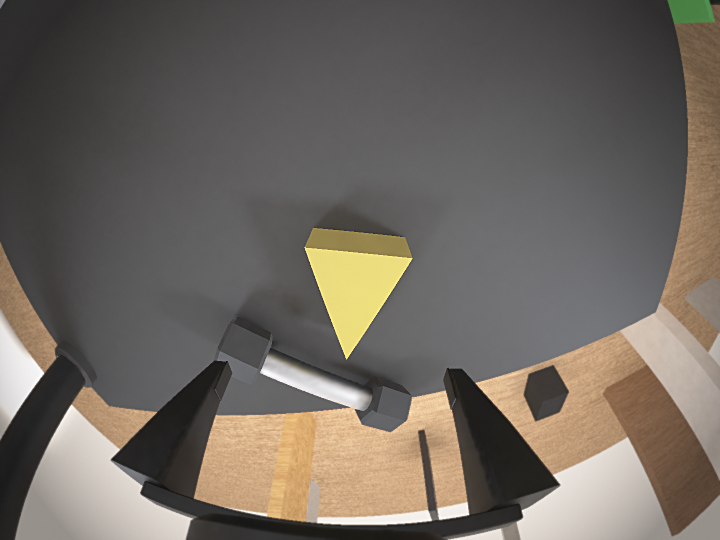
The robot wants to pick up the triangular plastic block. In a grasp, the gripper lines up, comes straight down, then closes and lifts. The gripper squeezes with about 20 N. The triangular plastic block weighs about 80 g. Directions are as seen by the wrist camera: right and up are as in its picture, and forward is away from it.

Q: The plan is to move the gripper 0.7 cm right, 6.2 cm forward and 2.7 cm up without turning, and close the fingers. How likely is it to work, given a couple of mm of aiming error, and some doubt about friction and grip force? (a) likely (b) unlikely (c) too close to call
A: c

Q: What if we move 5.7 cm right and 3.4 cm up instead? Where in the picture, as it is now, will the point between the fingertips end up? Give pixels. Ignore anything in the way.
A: (465, 295)
